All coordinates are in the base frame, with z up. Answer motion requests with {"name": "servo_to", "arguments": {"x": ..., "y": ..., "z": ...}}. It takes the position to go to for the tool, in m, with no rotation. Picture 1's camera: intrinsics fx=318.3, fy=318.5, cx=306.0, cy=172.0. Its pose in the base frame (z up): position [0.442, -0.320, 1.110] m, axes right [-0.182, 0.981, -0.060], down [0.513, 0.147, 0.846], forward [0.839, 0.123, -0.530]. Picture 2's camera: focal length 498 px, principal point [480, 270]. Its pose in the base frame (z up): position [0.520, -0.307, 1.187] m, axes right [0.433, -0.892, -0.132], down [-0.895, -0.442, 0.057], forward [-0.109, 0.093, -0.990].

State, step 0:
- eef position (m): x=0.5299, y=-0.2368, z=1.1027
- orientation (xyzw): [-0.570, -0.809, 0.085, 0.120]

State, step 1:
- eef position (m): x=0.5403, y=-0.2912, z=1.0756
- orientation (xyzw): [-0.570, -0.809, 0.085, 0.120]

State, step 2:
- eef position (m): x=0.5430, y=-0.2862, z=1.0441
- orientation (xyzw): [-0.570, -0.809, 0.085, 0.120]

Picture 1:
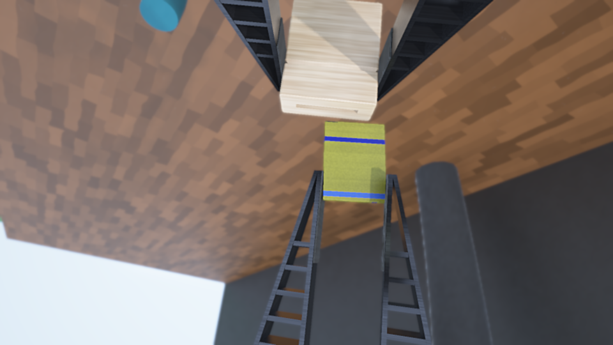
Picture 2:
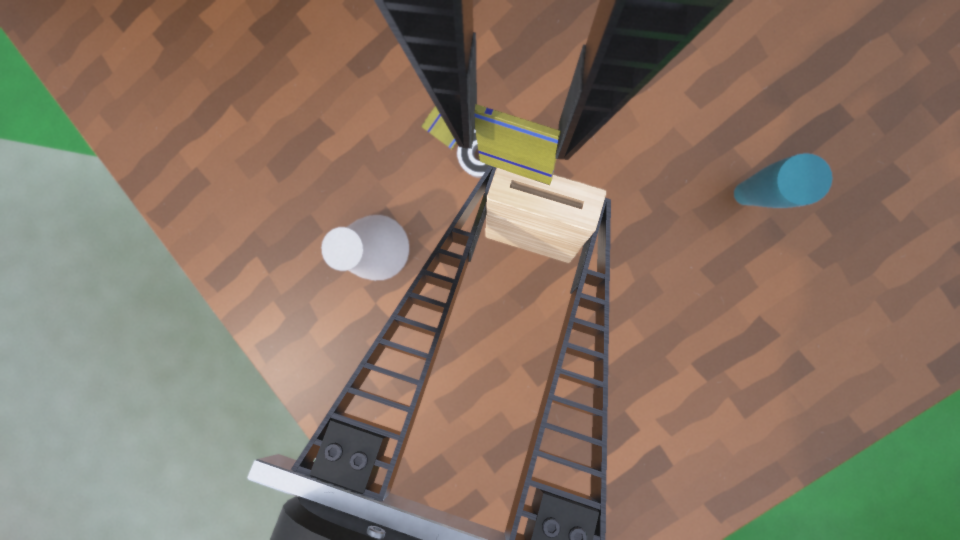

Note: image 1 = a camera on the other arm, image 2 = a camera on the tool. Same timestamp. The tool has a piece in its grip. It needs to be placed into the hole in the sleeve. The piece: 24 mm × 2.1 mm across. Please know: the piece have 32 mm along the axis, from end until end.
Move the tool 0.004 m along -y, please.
{"name": "servo_to", "arguments": {"x": 0.5430, "y": -0.2902, "z": 1.0441}}
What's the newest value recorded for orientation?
[-0.570, -0.809, 0.085, 0.120]
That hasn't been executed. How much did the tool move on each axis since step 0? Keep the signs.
x=0.0131, y=-0.0494, z=-0.0586
